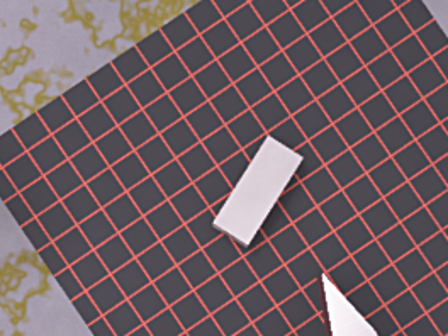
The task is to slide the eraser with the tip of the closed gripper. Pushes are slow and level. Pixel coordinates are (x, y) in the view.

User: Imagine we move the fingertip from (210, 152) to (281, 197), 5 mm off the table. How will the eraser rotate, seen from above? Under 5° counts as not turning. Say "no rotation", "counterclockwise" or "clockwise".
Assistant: clockwise
